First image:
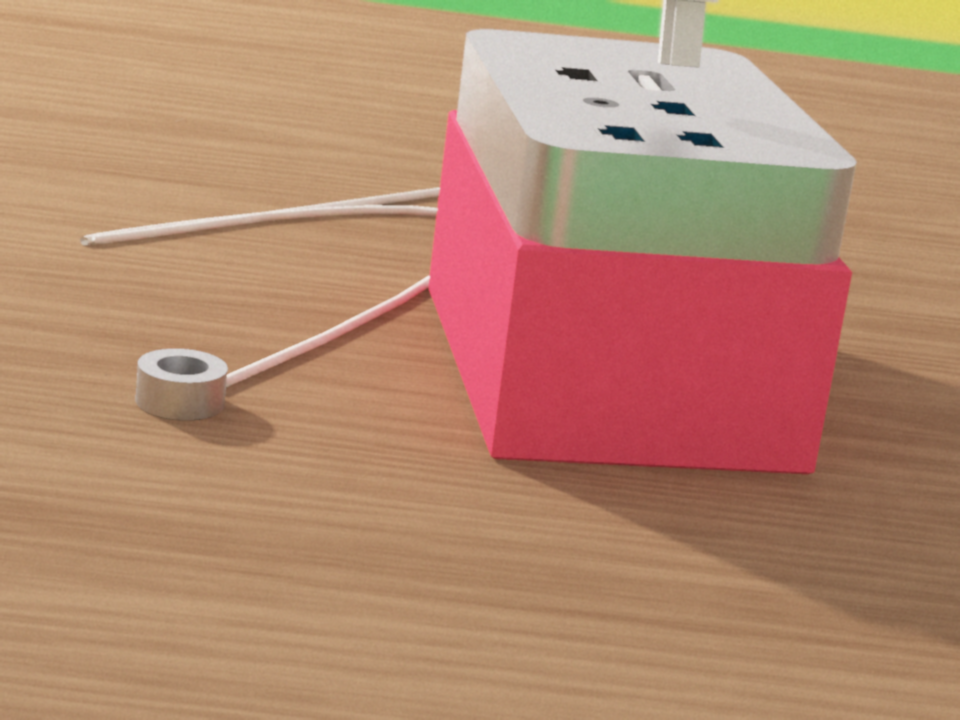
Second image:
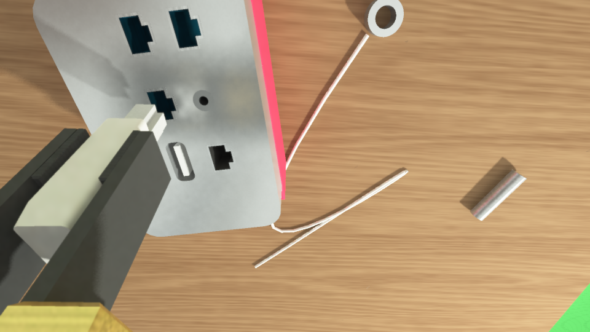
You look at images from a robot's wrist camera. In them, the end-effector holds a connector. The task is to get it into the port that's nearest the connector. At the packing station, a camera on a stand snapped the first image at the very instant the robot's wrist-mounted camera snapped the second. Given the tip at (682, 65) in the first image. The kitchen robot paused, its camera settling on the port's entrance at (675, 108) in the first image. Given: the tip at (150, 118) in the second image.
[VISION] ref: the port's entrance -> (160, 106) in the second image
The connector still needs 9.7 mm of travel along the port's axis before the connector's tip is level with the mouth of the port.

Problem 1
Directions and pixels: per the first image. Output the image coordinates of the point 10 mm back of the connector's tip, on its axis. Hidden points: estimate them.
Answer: (686, 22)
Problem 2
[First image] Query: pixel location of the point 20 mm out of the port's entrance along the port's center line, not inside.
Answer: (689, 23)
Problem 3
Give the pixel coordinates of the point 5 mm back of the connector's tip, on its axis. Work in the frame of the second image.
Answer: (145, 125)
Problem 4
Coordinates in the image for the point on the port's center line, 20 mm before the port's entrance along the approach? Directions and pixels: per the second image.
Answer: (136, 122)
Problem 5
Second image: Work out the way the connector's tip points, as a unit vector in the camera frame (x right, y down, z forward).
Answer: [-0.05, -0.64, 0.76]
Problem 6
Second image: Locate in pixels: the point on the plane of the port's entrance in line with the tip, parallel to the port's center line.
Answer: (160, 110)
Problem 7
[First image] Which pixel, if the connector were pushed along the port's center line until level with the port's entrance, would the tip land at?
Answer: (676, 106)
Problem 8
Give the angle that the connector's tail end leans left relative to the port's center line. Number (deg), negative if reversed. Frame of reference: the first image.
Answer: +3
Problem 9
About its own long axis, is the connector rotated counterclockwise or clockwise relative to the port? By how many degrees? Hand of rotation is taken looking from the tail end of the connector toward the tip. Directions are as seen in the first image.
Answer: 9 degrees clockwise
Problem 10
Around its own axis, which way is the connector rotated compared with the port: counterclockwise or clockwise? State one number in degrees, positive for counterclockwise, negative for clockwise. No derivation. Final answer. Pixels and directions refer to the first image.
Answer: -9
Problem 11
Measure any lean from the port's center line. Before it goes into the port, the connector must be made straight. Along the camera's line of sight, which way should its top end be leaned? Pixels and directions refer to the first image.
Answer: Toward the camera
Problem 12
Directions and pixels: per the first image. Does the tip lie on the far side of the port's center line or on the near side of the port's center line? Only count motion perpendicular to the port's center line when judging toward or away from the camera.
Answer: Far side
